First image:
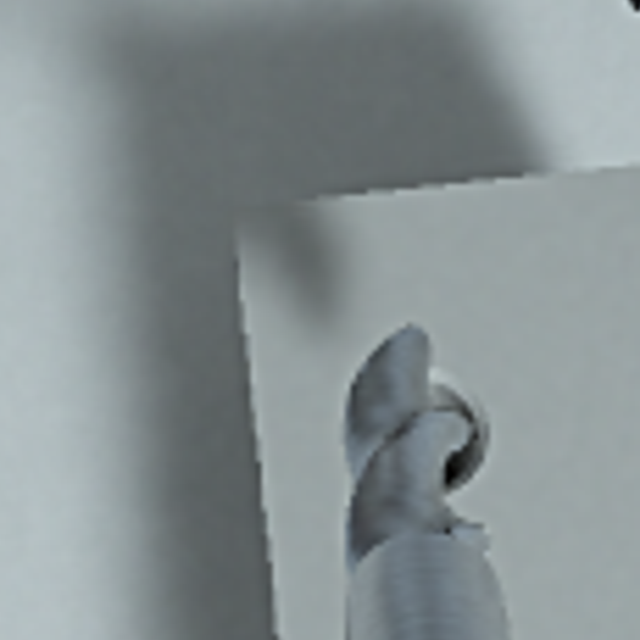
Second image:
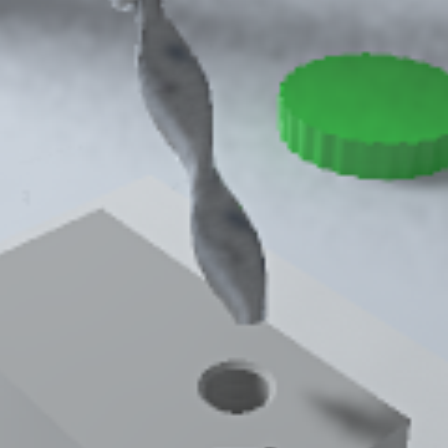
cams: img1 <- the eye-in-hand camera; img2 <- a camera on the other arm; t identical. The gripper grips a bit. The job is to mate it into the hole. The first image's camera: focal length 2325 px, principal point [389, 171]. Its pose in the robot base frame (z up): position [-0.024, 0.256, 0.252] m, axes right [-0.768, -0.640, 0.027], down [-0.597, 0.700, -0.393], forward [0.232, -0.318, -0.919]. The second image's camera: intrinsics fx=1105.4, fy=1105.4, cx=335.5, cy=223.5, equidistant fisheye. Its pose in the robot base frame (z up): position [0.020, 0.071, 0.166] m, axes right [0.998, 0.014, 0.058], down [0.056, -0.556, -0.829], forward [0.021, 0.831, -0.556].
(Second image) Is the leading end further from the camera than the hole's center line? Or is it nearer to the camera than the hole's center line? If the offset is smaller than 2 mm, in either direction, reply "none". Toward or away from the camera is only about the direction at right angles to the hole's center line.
none
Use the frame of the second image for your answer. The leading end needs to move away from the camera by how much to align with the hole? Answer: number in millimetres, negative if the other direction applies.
-1
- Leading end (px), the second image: [251, 319]
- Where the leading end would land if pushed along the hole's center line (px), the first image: [396, 425]
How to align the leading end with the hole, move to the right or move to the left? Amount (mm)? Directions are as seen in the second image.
Left, 2 mm
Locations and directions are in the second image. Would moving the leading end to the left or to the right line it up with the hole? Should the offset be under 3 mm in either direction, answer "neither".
neither
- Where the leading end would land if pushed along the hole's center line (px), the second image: [250, 383]
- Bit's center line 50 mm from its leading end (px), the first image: [422, 591]
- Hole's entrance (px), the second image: [237, 386]
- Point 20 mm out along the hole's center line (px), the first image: [429, 363]
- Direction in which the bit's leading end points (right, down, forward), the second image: [0.31, 0.95, 0.11]
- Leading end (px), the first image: [400, 380]
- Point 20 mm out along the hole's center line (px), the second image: [237, 288]
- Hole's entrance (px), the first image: [419, 431]
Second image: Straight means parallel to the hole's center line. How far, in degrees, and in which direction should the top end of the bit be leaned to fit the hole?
19° to the right
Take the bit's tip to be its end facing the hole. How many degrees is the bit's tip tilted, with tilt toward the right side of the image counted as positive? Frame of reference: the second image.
19°
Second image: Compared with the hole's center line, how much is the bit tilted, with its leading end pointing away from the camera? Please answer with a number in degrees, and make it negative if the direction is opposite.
-29
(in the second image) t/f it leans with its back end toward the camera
false
